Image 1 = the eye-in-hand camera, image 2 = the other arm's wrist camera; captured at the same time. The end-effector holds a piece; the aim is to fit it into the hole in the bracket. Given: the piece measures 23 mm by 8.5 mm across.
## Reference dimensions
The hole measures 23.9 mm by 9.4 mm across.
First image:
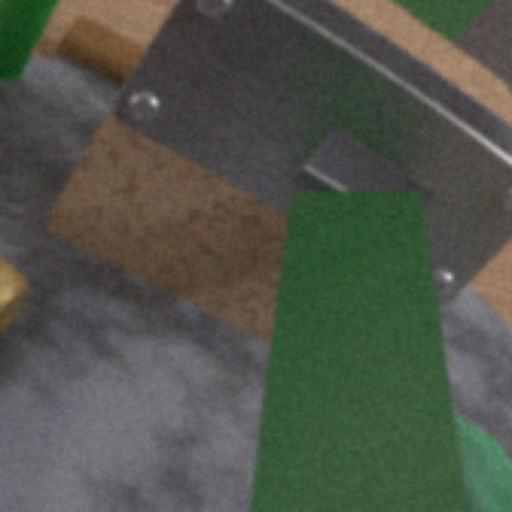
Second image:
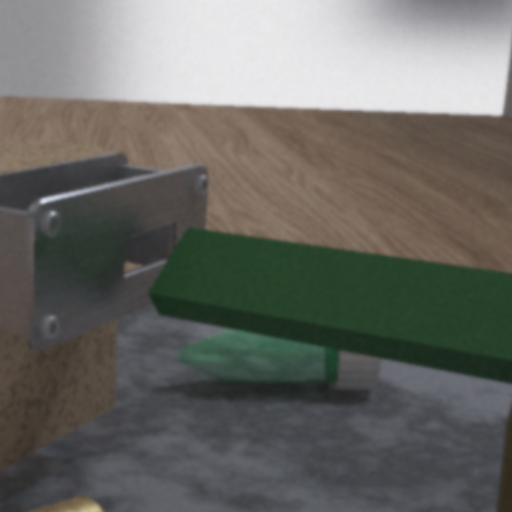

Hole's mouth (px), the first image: [373, 181]
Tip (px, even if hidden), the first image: [356, 209]
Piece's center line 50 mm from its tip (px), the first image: [357, 348]
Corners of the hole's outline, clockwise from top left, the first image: [336, 130], [438, 197], [408, 230], [306, 166]
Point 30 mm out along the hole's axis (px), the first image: [377, 254]
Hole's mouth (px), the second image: [151, 248]
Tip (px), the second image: [169, 269]
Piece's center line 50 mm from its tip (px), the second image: [351, 300]
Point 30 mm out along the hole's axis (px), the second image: [255, 268]
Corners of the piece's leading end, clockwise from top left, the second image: [183, 233], [190, 249], [155, 307], [147, 291]
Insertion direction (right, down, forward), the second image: [-0.85, -0.18, 0.50]
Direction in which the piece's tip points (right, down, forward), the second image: [-0.84, -0.15, 0.53]
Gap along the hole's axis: 6 mm
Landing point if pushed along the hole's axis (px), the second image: [148, 265]
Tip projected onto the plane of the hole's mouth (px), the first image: [356, 195]
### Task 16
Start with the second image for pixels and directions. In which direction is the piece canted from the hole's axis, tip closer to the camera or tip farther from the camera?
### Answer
Farther
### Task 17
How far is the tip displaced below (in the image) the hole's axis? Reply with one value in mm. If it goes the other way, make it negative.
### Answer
4
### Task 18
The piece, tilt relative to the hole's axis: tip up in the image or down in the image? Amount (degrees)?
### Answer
Down, 1°
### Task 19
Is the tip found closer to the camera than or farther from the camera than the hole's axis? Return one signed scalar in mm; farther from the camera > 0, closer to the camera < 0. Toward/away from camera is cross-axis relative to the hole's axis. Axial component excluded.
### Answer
0
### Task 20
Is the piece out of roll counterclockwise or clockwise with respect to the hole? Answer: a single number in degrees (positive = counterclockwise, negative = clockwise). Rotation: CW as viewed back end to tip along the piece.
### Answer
36
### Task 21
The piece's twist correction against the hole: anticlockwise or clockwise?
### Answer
The twist correction is clockwise.
